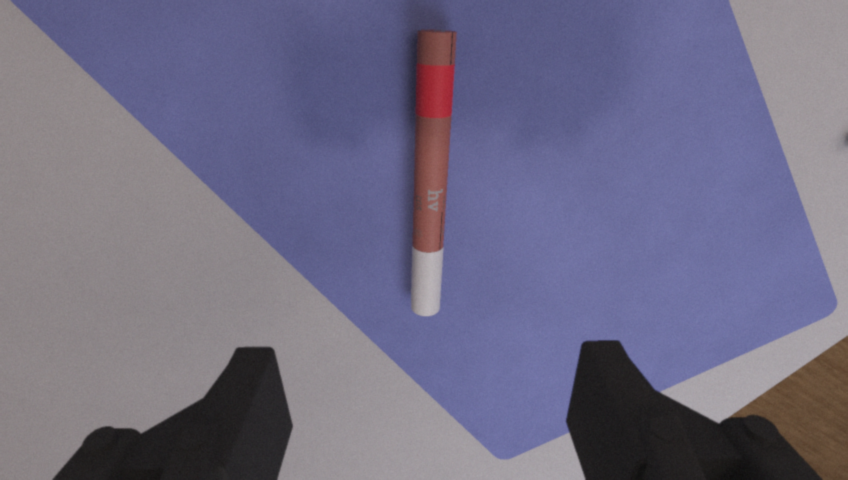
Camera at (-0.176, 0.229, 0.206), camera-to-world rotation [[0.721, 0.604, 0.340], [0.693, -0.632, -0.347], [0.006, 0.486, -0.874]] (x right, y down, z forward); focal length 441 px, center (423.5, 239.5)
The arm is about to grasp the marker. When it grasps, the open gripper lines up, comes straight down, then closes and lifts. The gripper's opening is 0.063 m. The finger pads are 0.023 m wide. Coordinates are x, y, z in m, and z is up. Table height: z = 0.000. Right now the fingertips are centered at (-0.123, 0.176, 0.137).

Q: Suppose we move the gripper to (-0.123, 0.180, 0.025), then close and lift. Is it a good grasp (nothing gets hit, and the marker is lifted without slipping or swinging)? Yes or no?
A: No

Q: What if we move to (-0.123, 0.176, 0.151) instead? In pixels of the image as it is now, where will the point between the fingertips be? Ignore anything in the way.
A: (429, 442)

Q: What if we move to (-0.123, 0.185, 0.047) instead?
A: (439, 196)
